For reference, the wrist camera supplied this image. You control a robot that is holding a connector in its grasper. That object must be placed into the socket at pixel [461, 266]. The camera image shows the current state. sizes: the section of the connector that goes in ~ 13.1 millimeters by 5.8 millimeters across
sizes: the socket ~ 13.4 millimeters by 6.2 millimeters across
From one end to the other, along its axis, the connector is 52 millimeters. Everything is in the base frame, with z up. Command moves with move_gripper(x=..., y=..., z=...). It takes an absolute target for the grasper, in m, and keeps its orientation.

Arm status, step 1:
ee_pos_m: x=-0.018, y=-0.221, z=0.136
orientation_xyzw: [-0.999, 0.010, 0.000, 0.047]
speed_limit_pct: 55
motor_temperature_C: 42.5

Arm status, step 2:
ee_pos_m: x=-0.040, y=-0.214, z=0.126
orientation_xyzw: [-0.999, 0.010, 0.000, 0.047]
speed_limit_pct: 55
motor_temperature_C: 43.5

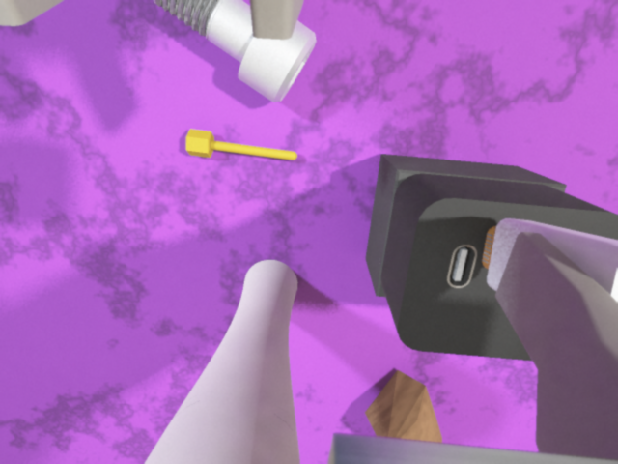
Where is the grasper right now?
x=-0.040, y=-0.214, z=0.126

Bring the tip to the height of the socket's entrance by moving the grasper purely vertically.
move_gripper(x=-0.040, y=-0.214, z=0.125)
